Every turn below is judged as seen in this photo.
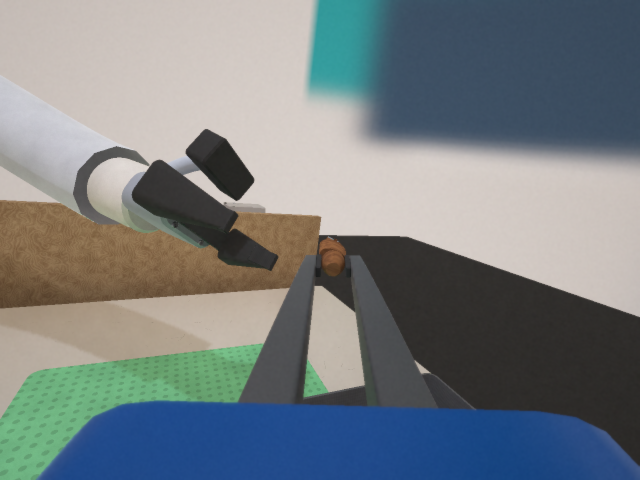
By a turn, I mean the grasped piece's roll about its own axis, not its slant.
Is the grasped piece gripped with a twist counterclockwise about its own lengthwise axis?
no
